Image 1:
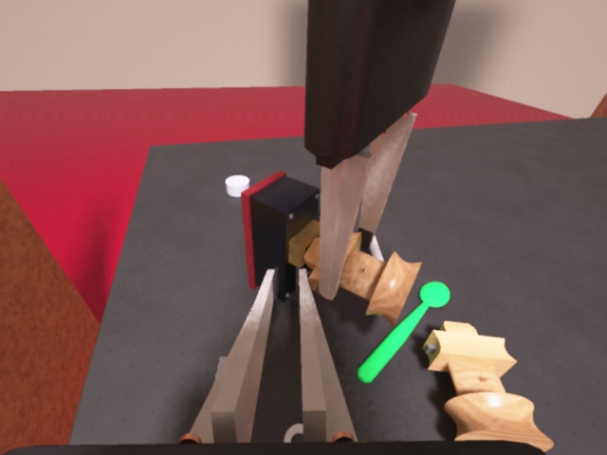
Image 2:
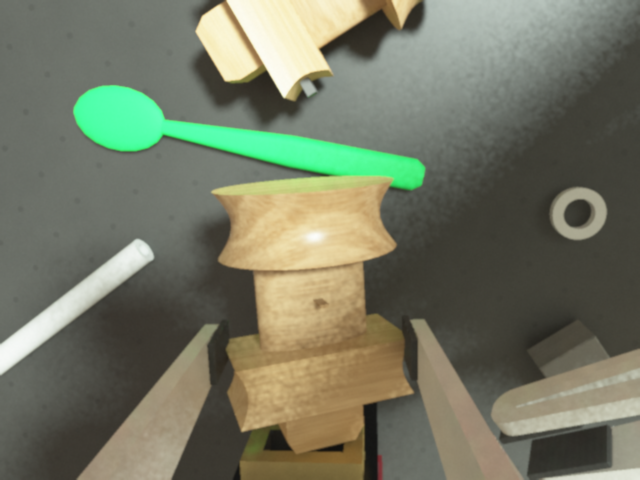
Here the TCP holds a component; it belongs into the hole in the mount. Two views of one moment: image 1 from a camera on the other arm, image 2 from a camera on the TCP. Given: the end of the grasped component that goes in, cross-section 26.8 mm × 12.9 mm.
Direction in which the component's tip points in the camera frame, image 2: [0.06, 0.98, 0.19]
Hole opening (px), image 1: [312, 246]
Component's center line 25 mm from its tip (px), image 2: [317, 371]
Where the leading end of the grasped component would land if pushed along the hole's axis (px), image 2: [321, 440]
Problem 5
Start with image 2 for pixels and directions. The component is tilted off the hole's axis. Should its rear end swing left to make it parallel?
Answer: No
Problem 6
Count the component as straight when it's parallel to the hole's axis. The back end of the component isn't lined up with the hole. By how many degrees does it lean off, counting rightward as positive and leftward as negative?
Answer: -2°
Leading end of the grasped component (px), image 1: [310, 249]
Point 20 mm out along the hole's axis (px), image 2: [303, 387]
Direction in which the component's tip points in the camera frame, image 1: [-0.83, -0.37, 0.41]
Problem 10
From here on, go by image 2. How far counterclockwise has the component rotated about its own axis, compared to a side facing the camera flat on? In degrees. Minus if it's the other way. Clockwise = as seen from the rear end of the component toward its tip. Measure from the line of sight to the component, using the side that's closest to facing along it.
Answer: +16
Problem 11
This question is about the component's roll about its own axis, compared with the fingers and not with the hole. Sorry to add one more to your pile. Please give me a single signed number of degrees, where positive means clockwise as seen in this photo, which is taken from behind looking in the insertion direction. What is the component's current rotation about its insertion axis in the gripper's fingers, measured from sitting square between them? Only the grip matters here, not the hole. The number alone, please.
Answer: -19
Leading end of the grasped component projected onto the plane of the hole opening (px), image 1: [309, 249]
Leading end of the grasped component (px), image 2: [321, 439]
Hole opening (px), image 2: [305, 440]
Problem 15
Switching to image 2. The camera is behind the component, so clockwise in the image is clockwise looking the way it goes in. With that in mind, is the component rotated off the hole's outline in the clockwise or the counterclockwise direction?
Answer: It's rotated off in the counterclockwise direction.
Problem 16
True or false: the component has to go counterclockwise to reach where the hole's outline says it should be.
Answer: False.
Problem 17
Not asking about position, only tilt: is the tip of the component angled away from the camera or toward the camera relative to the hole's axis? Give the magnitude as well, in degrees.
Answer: 0°
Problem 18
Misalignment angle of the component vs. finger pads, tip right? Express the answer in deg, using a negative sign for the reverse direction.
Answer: +2
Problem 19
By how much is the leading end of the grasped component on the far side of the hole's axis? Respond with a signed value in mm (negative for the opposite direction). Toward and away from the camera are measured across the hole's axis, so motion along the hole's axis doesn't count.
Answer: -0.7
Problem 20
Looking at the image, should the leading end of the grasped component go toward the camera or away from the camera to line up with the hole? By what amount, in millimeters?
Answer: 0.7 mm away
